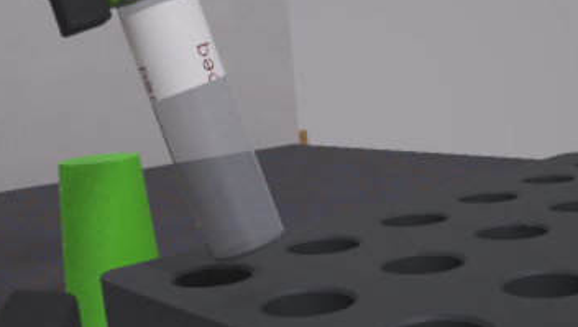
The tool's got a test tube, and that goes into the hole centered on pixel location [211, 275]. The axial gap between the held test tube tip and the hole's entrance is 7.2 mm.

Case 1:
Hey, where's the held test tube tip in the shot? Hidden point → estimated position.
[248, 247]
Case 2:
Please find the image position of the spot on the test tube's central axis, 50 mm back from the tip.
[158, 8]
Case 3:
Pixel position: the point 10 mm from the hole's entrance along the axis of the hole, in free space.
[206, 228]
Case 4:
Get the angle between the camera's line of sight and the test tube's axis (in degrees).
78 degrees
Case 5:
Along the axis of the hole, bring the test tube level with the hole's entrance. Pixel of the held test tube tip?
[252, 282]
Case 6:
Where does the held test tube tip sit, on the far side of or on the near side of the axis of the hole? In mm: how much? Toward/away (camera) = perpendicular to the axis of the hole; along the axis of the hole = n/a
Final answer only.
Near side, 9 mm
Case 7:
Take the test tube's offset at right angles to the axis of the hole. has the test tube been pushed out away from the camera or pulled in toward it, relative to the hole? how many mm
pulled in toward the camera, 9 mm
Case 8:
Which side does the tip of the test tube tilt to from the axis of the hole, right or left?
Right
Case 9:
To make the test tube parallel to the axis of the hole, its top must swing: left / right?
Right
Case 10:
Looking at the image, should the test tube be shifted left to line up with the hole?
Yes
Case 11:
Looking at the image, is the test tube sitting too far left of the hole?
No
